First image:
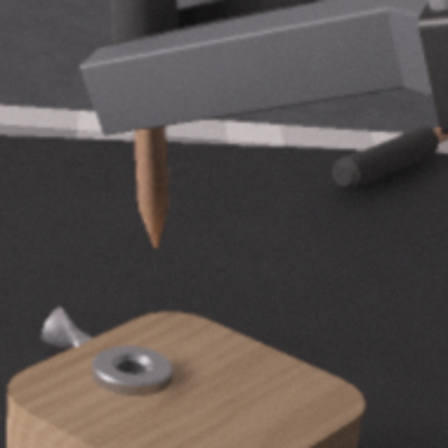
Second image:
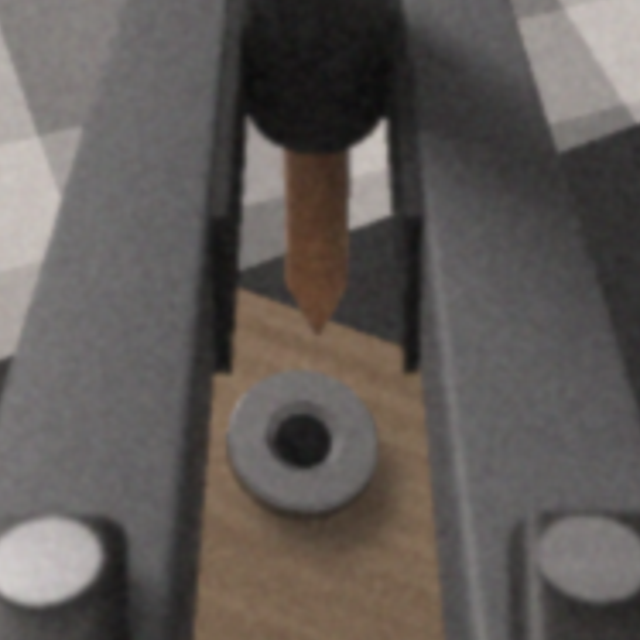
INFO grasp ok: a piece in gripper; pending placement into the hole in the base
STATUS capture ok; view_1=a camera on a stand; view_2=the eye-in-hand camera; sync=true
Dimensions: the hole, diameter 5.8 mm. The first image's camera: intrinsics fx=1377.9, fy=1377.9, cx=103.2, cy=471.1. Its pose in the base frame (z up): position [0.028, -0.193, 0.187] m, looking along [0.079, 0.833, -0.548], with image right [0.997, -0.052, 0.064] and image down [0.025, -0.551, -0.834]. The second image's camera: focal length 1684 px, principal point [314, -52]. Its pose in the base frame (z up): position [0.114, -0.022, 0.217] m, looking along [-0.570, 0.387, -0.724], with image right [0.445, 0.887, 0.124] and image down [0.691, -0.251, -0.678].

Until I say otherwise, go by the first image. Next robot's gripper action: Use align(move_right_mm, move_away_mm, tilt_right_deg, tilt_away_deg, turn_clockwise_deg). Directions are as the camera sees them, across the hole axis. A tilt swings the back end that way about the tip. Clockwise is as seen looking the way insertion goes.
align(-2.3, 2.8, 7, 5, 0)
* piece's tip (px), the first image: [156, 246]
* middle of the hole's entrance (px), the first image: [132, 364]
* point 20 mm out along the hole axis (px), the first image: [141, 264]
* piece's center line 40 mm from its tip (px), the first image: [144, 16]
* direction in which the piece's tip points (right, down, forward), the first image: [0.07, 0.79, 0.61]
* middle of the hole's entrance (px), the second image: [304, 436]
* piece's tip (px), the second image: [317, 332]
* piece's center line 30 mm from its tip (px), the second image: [316, 90]
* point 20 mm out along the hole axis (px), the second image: [331, 331]
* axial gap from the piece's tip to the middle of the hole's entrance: 25 mm
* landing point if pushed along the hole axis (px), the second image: [285, 465]
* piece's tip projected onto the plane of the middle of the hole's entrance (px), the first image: [144, 372]
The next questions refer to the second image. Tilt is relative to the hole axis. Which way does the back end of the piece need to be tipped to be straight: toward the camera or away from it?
The back end needs to be tipped toward the camera.
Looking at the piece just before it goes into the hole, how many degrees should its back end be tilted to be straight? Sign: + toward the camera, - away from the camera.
+3°
